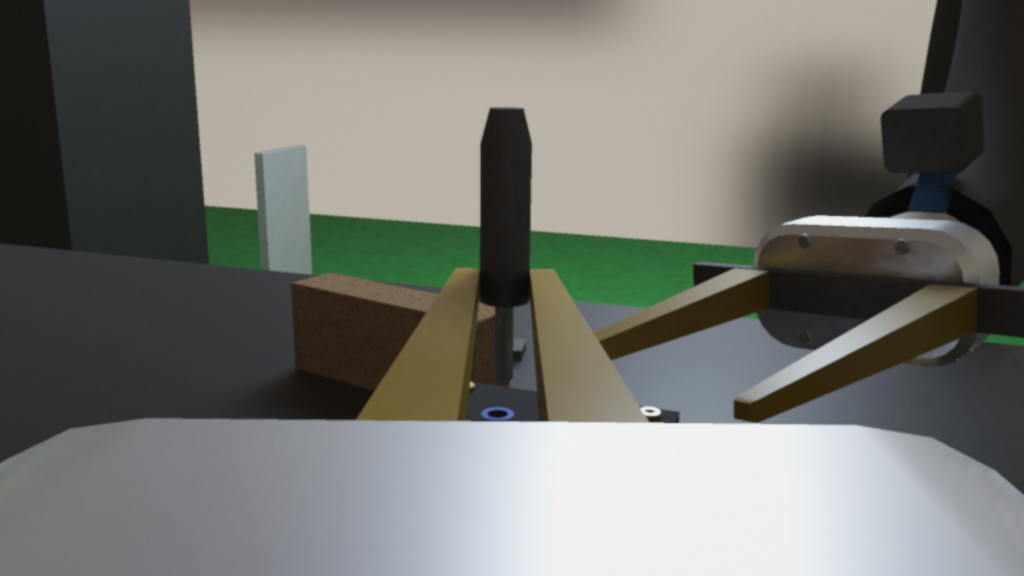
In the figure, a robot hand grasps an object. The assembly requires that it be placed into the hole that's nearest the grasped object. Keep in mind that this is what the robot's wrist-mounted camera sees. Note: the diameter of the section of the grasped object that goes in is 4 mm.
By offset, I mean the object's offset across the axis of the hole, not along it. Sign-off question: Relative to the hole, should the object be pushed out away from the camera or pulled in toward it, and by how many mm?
In toward the camera, 4.8 mm
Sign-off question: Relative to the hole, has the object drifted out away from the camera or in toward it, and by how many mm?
Out away from the camera, 4.8 mm
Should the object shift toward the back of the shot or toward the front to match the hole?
Toward the front
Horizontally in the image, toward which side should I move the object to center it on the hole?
The left.
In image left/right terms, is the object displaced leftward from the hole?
No
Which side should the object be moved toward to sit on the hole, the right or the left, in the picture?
left
